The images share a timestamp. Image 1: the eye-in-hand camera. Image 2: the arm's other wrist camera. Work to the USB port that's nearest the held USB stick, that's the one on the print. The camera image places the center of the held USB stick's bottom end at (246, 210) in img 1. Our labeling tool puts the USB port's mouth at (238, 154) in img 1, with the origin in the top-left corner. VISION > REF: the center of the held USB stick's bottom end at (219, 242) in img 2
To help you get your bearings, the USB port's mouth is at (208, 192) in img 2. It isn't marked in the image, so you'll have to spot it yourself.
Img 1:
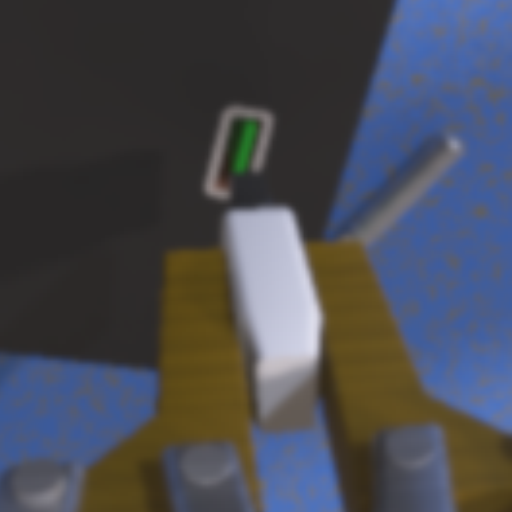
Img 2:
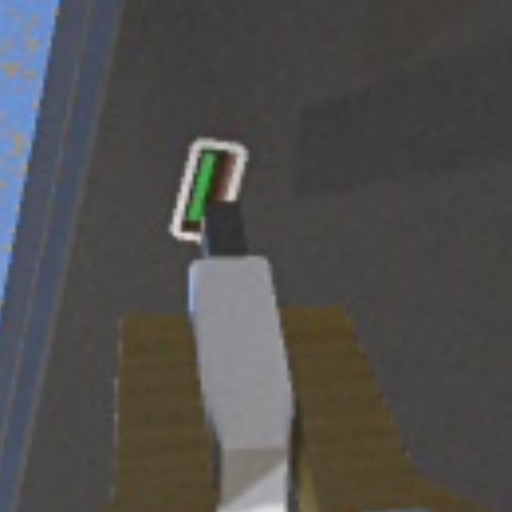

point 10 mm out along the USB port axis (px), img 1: (245, 192)
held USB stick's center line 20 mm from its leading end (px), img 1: (264, 293)
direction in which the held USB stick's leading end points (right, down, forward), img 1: [-0.15, -0.47, 0.87]
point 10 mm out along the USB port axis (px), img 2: (216, 234)
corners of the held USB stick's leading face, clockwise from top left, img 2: (200, 201), (239, 199), (238, 282), (200, 284)
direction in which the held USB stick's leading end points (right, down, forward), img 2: [-0.11, -0.58, 0.81]
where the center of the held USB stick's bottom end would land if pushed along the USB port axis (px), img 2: (209, 186)
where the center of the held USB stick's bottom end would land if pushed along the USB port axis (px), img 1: (237, 159)
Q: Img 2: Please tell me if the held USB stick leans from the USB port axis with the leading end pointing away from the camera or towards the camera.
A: towards
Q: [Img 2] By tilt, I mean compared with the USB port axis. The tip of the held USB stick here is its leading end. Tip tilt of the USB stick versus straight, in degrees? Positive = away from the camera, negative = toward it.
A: -4°
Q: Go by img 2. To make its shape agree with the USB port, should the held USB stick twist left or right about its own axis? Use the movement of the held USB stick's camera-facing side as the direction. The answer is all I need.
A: right
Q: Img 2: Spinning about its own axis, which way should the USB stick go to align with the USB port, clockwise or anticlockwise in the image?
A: It should go clockwise.
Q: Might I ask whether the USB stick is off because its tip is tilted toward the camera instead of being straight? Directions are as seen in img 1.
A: No
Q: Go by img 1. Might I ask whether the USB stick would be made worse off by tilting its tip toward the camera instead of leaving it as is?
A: No
